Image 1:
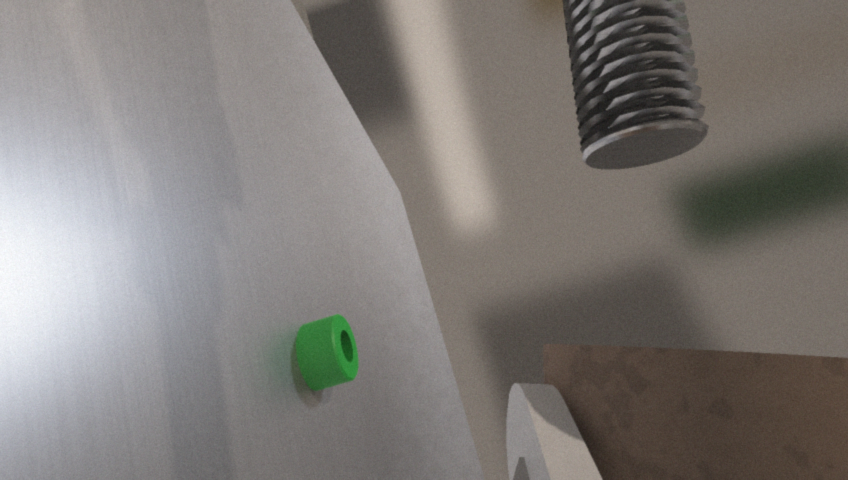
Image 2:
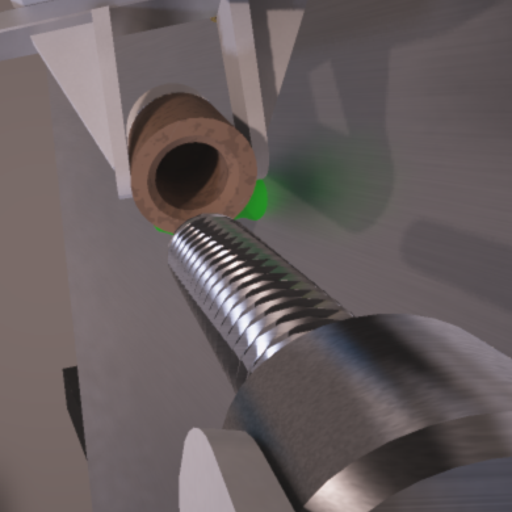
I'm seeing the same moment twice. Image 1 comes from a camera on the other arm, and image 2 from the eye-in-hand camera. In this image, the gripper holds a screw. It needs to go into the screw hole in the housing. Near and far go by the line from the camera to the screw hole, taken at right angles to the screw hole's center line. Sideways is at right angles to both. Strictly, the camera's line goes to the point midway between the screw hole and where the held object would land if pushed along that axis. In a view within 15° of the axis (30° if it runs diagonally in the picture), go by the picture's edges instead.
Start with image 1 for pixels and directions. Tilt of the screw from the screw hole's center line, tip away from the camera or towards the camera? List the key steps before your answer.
Tip at [640, 151]
20 mm back along its center line: [622, 26]
If it were straight, that would be at [627, 38]
The difference has a component of 14.6 px towards the camera
At about 4.67 px/mm, that's 14.6 / 4.67 = 3.1 mm
Its tail end leans asin(3.1 / 20) = 9° that way, so its tip points away from the camera
Final answer: Away
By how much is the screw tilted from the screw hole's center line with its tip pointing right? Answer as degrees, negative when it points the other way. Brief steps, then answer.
Tip at [640, 151]
20 mm back along its center line: [622, 26]
If it were straight, that would be at [627, 38]
The difference has a component of 3.6 px left
At about 7.78 px/mm, that's 3.6 / 7.78 = 0.5 mm
Its tail end leans asin(0.5 / 20) = 1° that way, so its tip points right
Final answer: 1
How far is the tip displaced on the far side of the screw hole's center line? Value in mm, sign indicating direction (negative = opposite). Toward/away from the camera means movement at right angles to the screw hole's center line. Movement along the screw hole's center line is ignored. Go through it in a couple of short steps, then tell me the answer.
Image 1: tip at [640, 151], screw hole at [683, 352]
Image 2: tip at [207, 251], screw hole at [192, 179]
Let g be the gap along the axis, d the offset away from image 1's camera, and s the offset to the right in image 1
s ≈ -1.8 mm
In image 1 it looks 27.3 mm out along the axis: 1.0 g - 0.02 d = 27.3
In image 2 it looks -2.8 mm across the axis (right is positive): -0.77 d - 0.64 s = -2.8
Solving: g = 27.4 mm, d = 5.1 mm
Final answer: 5.1
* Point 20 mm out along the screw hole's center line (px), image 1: [660, 183]
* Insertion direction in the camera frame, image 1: [-0.06, 0.96, -0.28]
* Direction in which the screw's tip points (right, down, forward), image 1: [0.05, 0.99, -0.16]
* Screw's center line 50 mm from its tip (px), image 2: [351, 425]
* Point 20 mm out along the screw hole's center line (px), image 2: [206, 210]
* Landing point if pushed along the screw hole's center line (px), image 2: [188, 201]
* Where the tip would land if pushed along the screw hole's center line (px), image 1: [664, 352]
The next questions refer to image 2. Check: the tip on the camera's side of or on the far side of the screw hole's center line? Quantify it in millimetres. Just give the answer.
Far side, 4.8 mm
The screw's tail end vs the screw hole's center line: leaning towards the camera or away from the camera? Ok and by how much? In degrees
Towards, 5°
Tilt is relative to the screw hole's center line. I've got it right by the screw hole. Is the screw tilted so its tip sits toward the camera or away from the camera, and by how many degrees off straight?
Tip away from the camera, 5°
